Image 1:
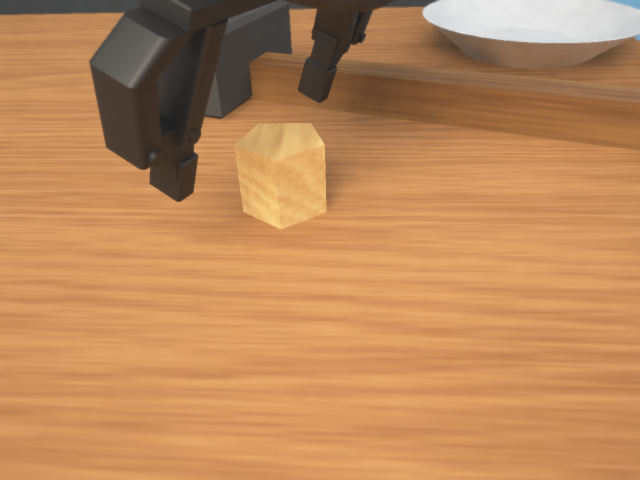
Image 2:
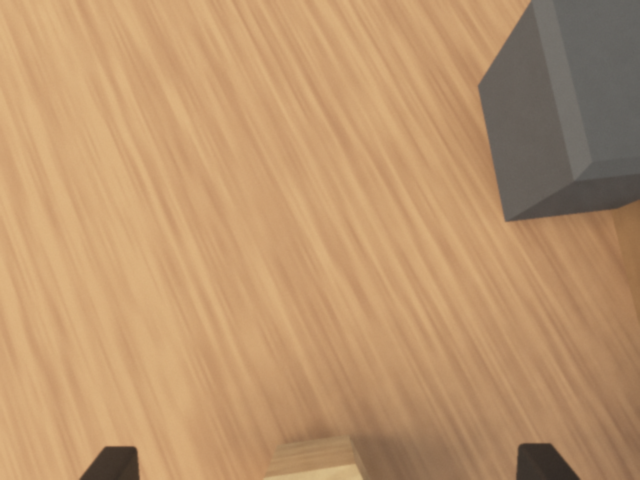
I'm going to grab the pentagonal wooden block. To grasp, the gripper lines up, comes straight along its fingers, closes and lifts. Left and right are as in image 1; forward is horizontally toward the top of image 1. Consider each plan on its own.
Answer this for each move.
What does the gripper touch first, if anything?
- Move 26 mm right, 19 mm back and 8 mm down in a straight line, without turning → Nothing
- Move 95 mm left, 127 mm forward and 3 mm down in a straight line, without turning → The mallet
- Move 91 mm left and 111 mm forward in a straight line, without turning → The mallet
